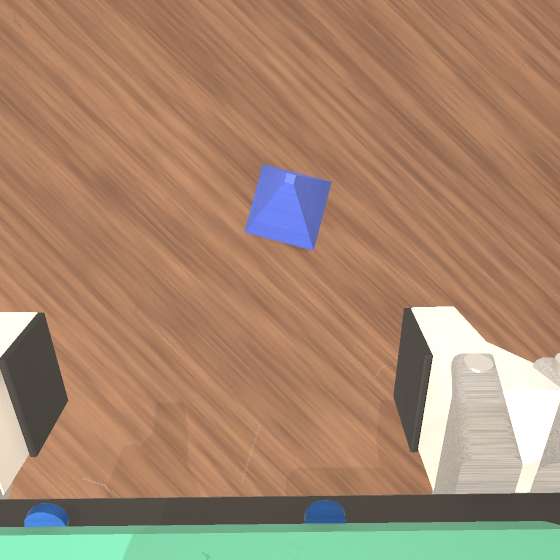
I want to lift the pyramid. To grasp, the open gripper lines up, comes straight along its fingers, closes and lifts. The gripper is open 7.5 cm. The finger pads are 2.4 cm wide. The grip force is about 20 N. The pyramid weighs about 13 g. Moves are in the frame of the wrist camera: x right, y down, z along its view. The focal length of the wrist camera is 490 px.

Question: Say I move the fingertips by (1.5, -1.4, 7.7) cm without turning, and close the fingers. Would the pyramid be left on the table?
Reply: Yes.
